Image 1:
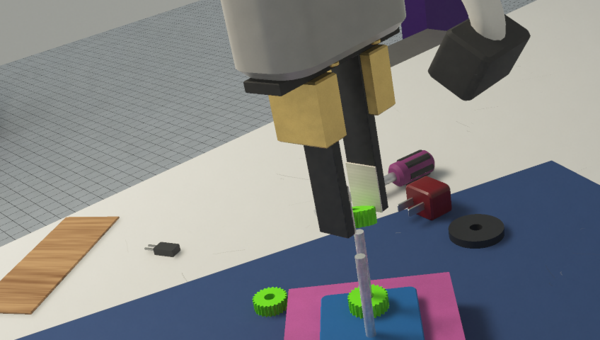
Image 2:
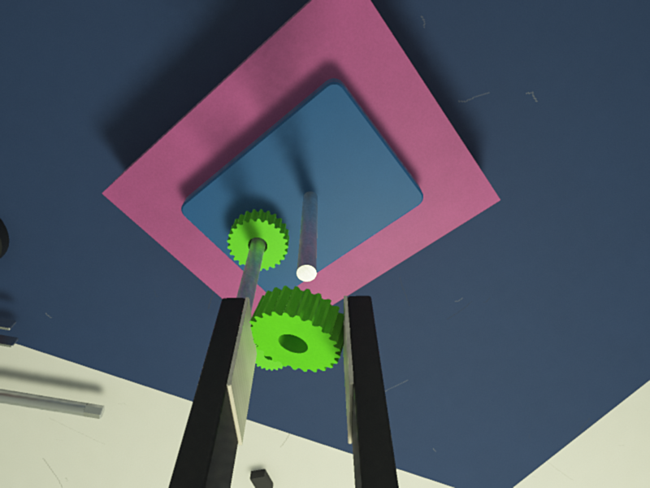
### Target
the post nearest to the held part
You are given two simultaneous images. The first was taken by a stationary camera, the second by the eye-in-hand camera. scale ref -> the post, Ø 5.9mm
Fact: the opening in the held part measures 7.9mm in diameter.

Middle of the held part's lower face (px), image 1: (354, 225)
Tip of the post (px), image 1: (360, 256)
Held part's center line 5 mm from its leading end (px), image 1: (353, 215)
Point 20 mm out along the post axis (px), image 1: (355, 224)
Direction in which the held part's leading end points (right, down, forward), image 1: [0.13, 0.99, 0.08]
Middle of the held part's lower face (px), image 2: (303, 317)
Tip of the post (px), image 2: (306, 273)
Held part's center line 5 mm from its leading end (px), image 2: (297, 332)
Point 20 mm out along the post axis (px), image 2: (304, 316)
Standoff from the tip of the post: 19 mm
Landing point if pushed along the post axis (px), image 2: (305, 275)
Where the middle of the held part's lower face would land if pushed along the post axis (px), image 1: (359, 255)
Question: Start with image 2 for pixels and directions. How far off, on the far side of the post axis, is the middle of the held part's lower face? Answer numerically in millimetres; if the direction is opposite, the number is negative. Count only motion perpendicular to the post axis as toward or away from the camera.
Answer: 1
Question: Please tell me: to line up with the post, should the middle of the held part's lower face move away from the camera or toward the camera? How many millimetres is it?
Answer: Toward, 1 mm
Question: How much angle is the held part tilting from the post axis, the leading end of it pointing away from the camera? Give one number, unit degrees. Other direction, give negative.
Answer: -13.9
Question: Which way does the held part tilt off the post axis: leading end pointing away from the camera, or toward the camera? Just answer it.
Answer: Toward
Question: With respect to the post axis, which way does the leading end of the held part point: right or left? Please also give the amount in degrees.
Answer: Right, 14.6°
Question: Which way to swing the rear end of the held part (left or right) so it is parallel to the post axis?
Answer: Right
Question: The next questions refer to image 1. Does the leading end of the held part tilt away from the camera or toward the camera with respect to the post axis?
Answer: Toward
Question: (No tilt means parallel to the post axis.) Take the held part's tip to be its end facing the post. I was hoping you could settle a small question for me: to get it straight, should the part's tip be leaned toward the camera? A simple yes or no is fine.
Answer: No
